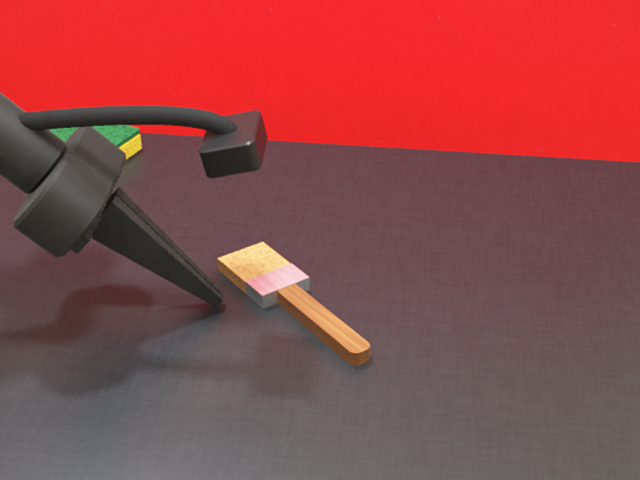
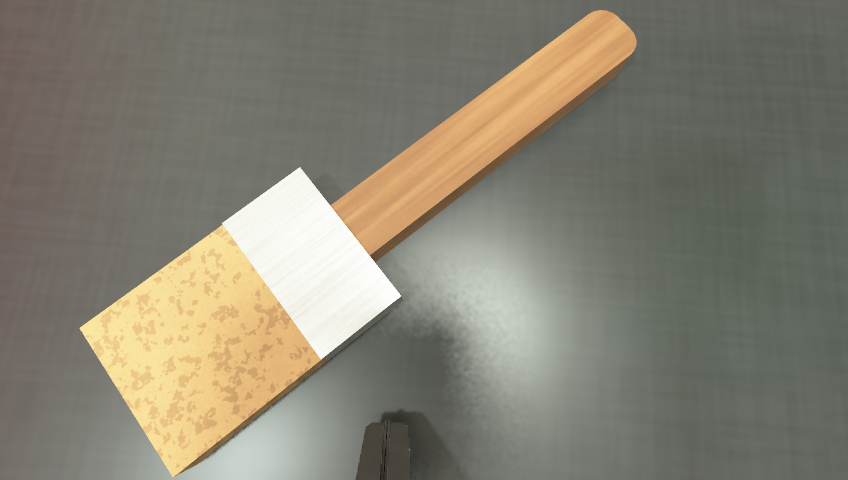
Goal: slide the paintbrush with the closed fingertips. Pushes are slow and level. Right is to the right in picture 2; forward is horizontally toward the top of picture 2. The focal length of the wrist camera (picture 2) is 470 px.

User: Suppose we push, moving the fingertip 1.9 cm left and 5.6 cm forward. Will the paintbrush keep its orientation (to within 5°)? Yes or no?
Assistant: No

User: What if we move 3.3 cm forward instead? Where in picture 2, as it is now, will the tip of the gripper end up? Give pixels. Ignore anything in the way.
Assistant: (390, 305)
